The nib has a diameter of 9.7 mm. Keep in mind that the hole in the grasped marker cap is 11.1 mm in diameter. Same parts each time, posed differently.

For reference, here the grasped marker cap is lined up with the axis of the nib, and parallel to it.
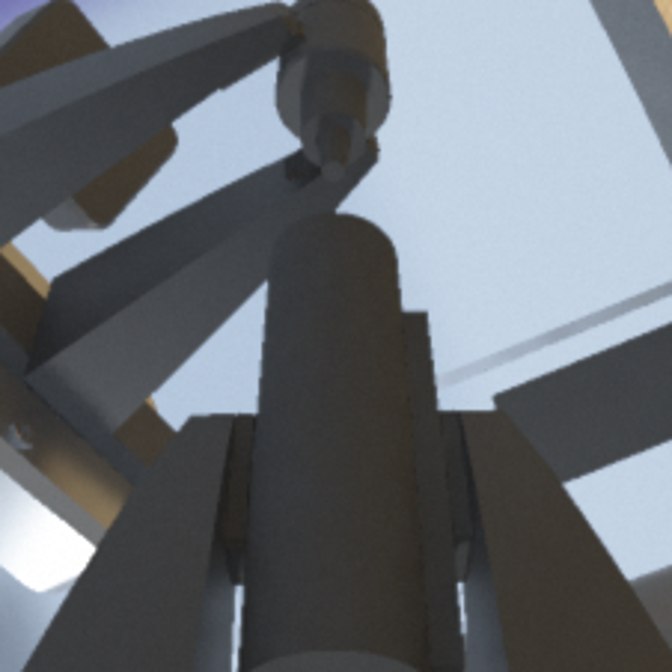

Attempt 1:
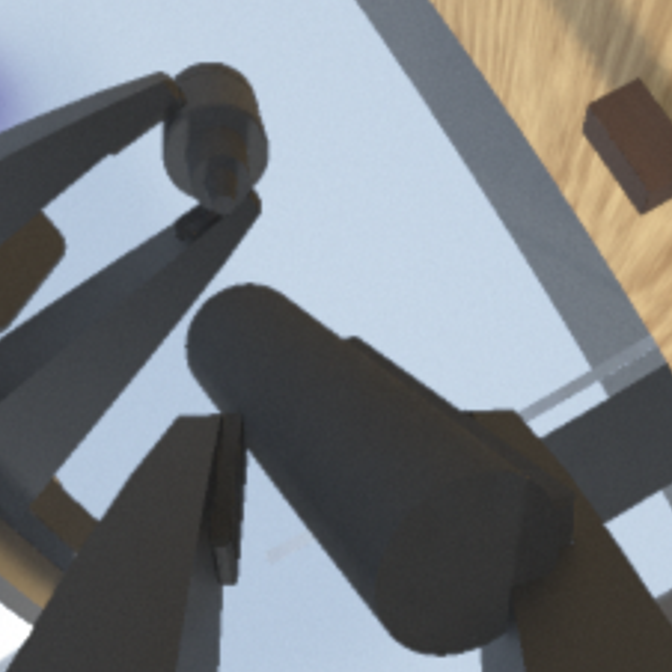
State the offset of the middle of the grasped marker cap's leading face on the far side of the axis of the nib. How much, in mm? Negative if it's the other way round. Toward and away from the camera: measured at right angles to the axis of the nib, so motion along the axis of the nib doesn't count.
5
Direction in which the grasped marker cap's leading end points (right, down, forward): [-0.36, -0.31, 0.88]
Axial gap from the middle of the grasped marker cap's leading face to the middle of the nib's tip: 29 mm

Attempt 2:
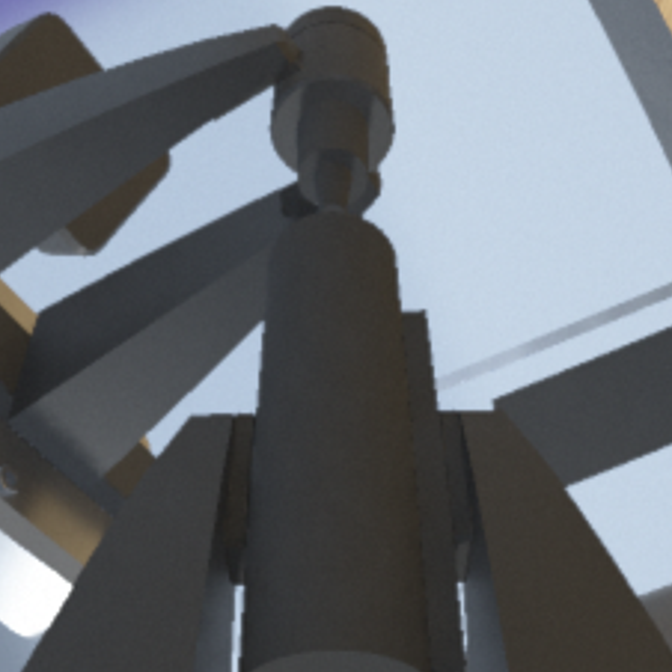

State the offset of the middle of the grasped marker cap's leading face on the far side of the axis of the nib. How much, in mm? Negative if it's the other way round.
0
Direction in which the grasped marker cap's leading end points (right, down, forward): [0.00, -0.67, 0.74]
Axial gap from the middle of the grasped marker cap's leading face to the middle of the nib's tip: 9 mm

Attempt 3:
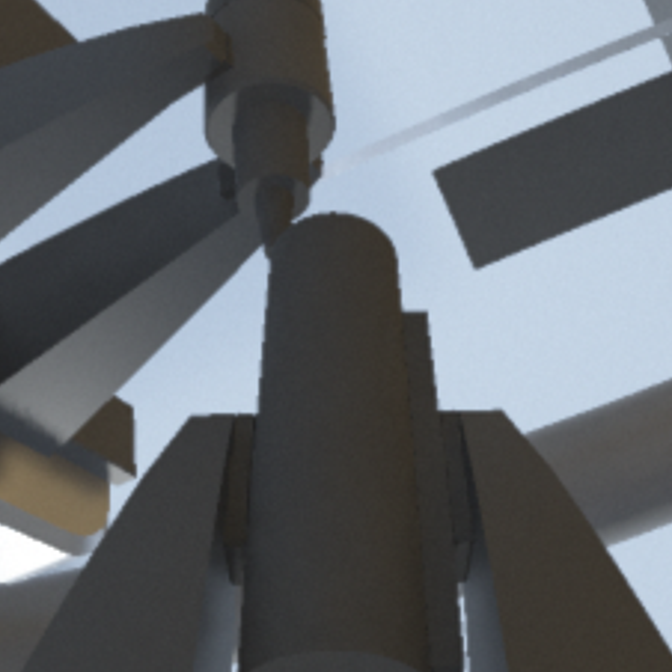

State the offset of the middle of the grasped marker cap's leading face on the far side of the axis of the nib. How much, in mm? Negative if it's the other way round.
-2
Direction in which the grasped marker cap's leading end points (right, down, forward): [0.01, -0.67, 0.74]
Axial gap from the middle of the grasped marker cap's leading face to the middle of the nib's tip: 4 mm

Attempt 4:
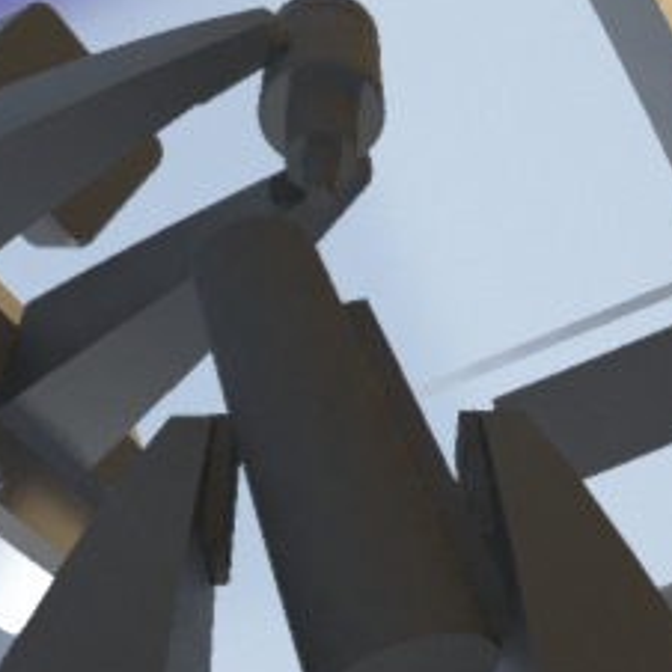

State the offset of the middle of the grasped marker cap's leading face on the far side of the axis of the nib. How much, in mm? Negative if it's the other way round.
4
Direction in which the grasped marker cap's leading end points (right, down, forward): [-0.26, -0.65, 0.72]
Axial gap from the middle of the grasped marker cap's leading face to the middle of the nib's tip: 9 mm

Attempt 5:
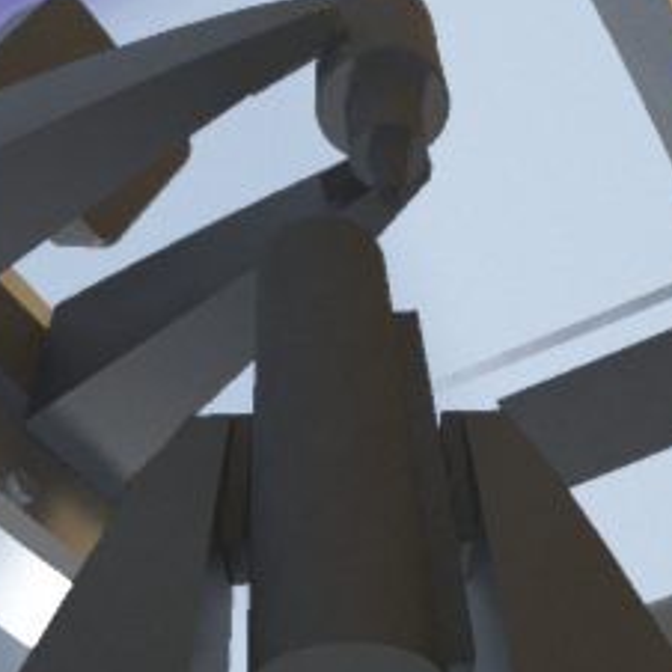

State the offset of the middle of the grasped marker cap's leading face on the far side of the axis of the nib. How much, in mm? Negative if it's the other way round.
8
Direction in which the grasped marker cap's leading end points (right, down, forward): [-0.03, -0.65, 0.76]
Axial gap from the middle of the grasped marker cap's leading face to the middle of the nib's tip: 2 mm

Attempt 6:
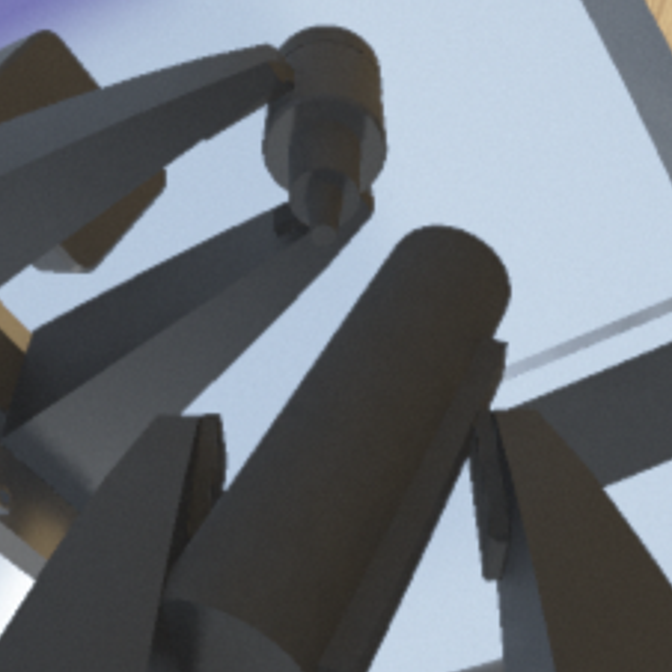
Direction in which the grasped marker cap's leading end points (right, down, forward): [0.40, -0.59, 0.70]
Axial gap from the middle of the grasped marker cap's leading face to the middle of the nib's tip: 10 mm

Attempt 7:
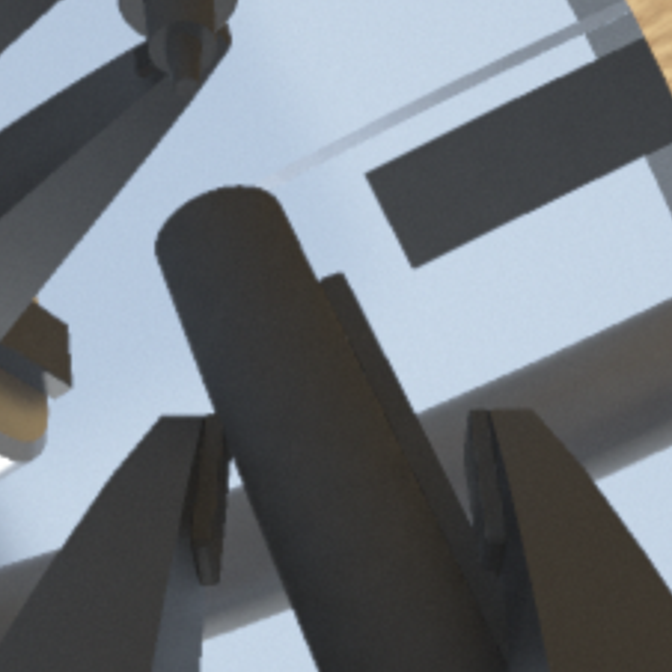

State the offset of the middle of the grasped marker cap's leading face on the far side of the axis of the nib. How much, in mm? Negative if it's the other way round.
-1
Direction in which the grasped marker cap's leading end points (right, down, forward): [-0.37, -0.79, 0.48]
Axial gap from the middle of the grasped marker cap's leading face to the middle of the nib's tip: 25 mm
